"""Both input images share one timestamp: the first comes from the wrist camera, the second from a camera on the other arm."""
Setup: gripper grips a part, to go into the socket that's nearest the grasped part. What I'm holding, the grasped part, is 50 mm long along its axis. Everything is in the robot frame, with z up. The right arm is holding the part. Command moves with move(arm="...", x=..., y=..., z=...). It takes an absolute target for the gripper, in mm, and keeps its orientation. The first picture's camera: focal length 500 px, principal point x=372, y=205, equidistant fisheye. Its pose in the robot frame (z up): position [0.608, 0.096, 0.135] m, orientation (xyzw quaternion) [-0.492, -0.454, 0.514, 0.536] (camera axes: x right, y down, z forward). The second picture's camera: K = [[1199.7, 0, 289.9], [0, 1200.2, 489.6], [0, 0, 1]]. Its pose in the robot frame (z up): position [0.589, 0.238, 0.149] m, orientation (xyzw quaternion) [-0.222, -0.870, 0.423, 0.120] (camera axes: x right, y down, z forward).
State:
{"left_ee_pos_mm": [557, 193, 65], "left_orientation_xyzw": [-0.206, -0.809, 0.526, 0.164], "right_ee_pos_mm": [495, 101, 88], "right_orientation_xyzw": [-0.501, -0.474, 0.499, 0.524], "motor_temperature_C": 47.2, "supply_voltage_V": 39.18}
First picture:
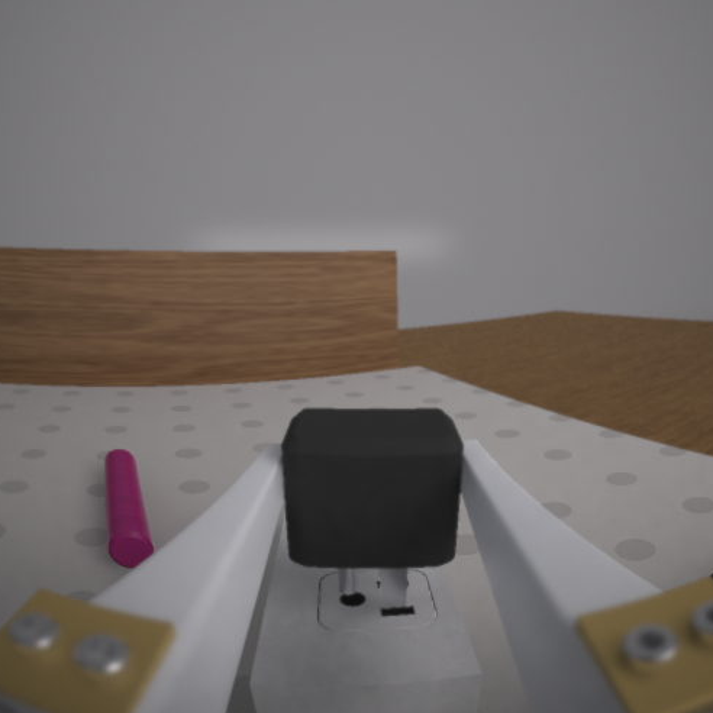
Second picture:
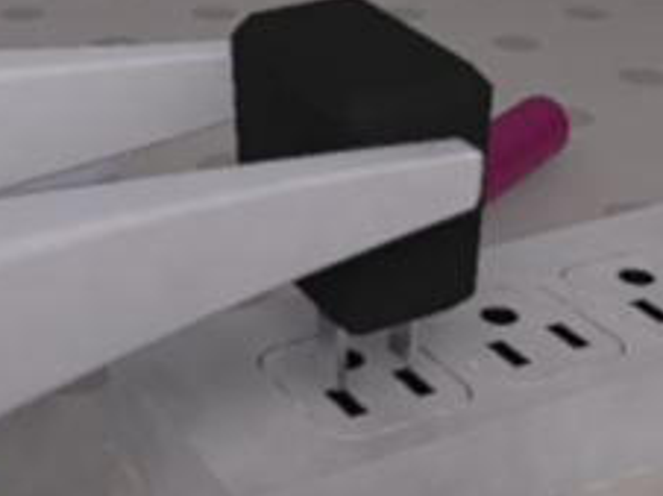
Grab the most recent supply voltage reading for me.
39.18 V

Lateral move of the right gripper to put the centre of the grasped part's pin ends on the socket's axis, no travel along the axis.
move(arm="right", x=493, y=102, z=88)
